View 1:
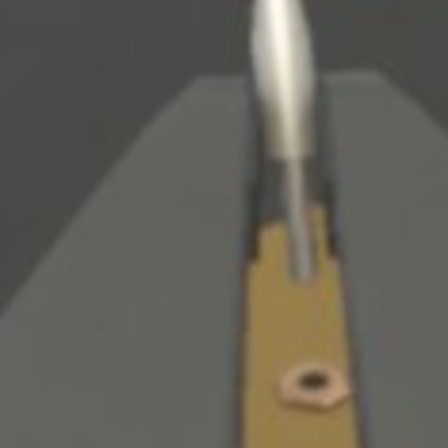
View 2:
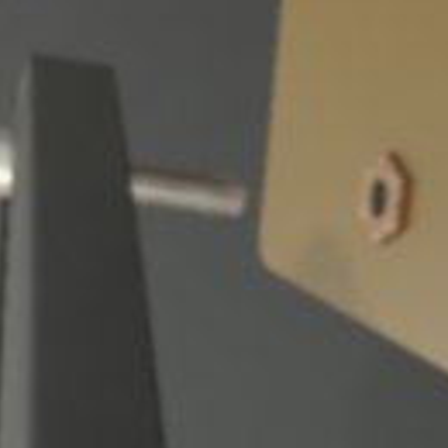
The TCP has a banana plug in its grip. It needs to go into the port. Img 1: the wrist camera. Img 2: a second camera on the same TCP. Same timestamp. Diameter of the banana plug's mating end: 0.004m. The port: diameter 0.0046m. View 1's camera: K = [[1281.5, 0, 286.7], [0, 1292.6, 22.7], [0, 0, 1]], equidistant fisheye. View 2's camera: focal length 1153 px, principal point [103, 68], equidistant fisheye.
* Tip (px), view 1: [305, 281]
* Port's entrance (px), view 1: [313, 381]
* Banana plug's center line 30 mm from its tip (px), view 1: [282, 58]
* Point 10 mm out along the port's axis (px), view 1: [312, 321]
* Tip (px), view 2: [245, 198]
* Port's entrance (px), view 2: [379, 198]
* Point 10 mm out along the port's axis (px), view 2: [300, 195]
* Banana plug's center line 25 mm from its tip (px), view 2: [20, 165]
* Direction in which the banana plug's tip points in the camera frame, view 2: [0.99, 0.15, 0.07]
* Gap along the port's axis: 17 mm
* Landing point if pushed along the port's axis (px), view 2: [377, 203]
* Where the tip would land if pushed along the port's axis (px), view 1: [308, 382]
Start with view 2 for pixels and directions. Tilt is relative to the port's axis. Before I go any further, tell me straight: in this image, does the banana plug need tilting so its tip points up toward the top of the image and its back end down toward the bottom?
Yes
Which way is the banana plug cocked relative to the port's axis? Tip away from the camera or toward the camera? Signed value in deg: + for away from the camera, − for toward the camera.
-10
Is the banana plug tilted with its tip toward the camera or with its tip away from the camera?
It's tilted 10° with its tip toward the camera.
